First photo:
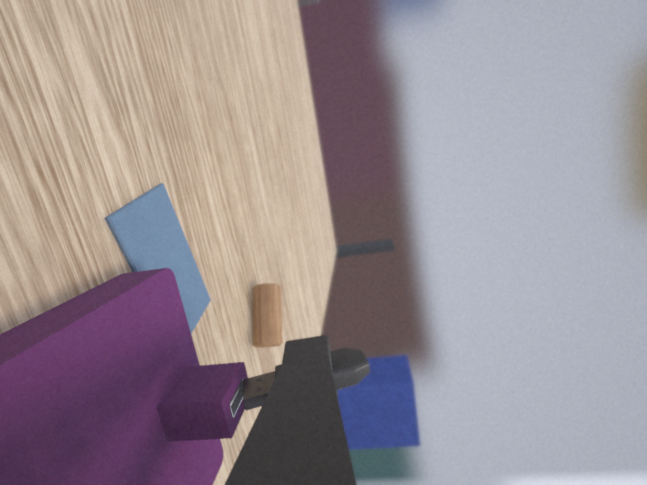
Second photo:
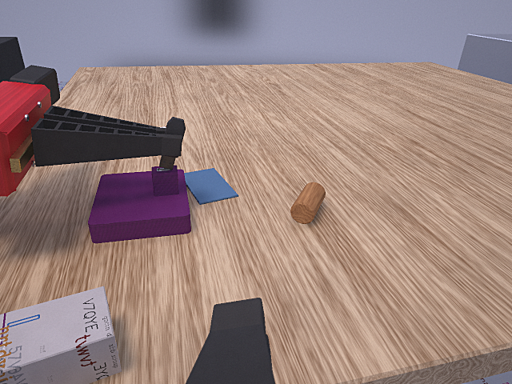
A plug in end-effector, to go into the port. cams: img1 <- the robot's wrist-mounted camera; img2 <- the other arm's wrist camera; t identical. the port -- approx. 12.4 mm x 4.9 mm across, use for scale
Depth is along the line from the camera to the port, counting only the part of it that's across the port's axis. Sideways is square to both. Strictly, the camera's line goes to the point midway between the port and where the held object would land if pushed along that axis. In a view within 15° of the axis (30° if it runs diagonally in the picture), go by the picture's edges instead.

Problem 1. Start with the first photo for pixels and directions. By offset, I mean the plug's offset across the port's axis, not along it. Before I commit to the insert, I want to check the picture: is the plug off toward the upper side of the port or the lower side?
It's off toward the upper side in the picture.

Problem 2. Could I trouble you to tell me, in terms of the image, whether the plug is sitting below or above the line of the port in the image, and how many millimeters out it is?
Above, 1 mm

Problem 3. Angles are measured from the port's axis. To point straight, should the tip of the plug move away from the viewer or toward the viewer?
away

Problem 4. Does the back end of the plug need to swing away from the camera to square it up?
No

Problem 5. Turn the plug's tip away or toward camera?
away

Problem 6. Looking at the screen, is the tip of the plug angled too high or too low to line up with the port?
Too low

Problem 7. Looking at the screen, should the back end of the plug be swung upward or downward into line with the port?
downward

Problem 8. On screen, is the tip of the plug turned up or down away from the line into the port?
down
